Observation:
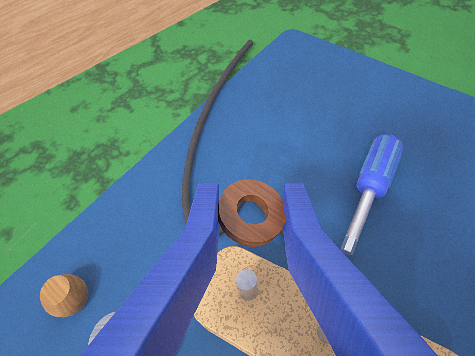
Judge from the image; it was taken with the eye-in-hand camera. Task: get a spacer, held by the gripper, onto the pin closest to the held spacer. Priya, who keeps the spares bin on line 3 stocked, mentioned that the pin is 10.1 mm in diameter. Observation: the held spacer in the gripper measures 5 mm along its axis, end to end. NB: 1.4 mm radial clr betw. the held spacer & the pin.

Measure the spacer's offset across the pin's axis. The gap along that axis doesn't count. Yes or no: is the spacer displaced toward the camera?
No
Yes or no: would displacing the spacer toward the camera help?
Yes
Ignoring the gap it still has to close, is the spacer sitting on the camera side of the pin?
No
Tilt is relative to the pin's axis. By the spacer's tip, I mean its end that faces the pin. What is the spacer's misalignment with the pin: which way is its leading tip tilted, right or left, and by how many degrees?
Left, 16 degrees
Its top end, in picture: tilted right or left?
right
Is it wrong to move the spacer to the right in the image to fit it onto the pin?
Yes
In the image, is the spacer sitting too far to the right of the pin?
Yes
